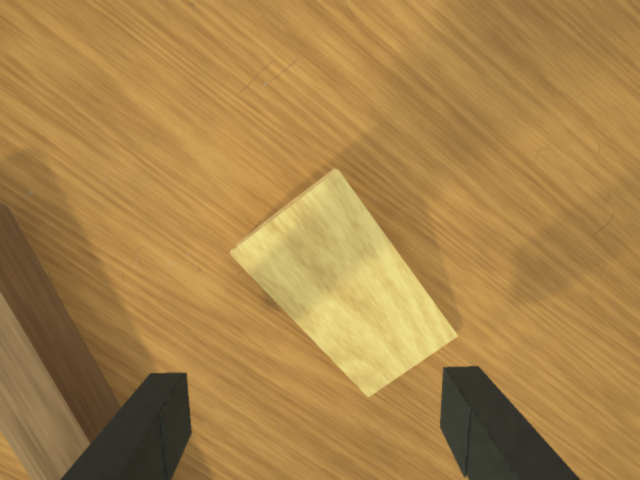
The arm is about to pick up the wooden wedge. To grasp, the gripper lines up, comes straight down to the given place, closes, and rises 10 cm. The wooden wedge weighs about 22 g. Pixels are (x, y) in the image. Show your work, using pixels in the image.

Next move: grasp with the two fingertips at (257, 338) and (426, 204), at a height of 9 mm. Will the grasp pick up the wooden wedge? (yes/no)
Way in: clear.
The fingers overlap it by 8 mm from their tips.
Width at the pads: 40 mm
Once gripped, the pads press on it head-on.
Weight: about 22 g
Center of mass: (337, 272), 0 mm horizontally from the middle of where it's gripped
The pads can hold that.
Answer: yes
